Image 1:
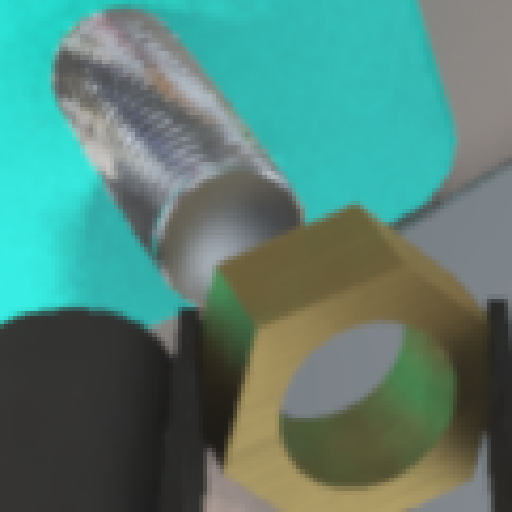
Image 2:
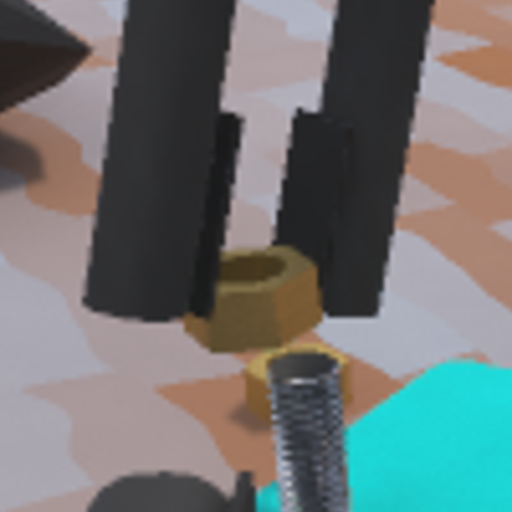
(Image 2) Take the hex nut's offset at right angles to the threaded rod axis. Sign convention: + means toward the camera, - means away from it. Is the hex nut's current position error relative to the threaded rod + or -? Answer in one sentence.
The error is -.
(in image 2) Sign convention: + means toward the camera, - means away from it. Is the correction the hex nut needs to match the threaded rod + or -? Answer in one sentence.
The correction is +.
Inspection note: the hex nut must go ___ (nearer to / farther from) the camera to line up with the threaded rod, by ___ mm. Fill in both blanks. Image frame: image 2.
Nearer to, 1.8 mm
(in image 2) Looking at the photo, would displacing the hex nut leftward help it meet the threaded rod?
No
